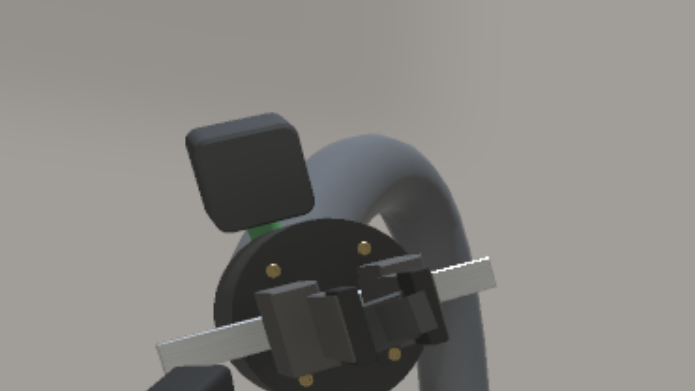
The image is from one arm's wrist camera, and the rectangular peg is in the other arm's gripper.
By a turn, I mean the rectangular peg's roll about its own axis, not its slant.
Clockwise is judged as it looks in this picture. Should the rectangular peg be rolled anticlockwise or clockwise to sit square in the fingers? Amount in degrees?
clockwise, 4°
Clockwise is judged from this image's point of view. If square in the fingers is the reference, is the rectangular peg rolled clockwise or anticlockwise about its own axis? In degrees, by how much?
anticlockwise, 4°
